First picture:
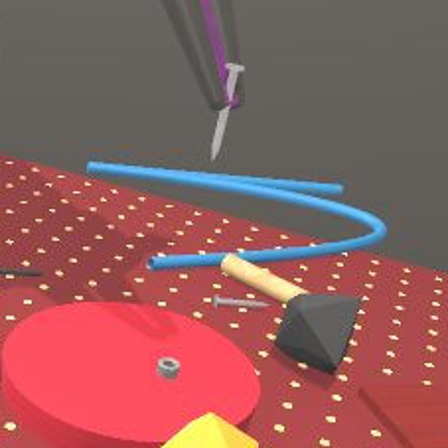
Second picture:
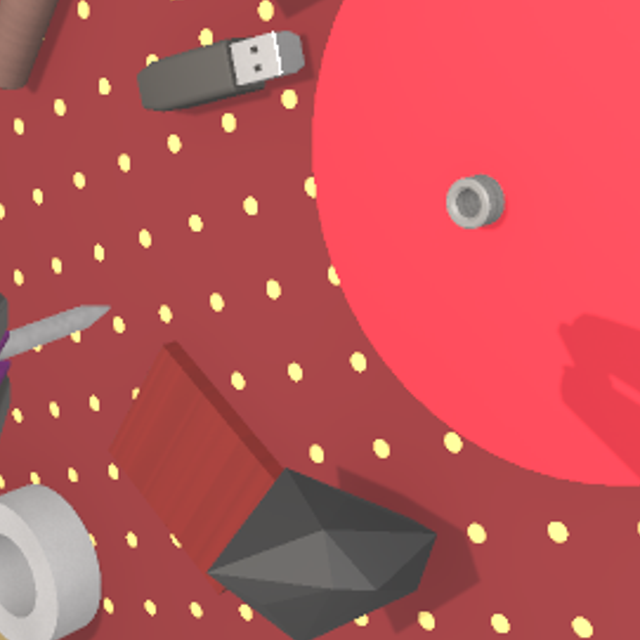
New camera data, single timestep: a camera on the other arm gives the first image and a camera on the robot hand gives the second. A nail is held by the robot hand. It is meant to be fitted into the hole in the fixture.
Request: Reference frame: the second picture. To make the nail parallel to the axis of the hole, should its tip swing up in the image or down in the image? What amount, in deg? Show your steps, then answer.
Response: Tip at [109, 307]
10 mm back along its center line: [39, 333]
If it were straight, that would be at [38, 327]
The difference has a component of 5.8 px down in the image
At about 9.07 px/mm, that's 5.8 / 9.07 = 0.6 mm
Its back end leans asin(0.6 / 10) = 3° that way, so its tip points up in the image
=> 3° down
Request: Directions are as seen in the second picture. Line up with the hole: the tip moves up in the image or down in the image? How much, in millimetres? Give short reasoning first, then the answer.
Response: Tip at [109, 307], hole at [466, 204]
Gap along the axis ≈ 75.0 mm
Pushed straight in, it lands at [470, 207]
Its miss has a component of 3.8 px down in the image
Scale that way ≈ 6.22 px/mm
Offset = 3.8 / 6.22 = 0.6 mm
=> 0.6 mm up
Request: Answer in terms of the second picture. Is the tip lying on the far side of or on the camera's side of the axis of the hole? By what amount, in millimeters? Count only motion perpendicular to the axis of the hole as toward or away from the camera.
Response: 0.6 mm to the camera's side
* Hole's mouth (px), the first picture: [169, 362]
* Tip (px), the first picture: [212, 160]
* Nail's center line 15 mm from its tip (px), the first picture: [224, 110]
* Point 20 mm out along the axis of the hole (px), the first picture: [180, 315]
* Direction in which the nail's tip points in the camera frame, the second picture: [0.66, -0.27, 0.70]
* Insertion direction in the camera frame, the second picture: [0.67, -0.21, 0.71]
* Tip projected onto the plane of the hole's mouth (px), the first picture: [168, 361]
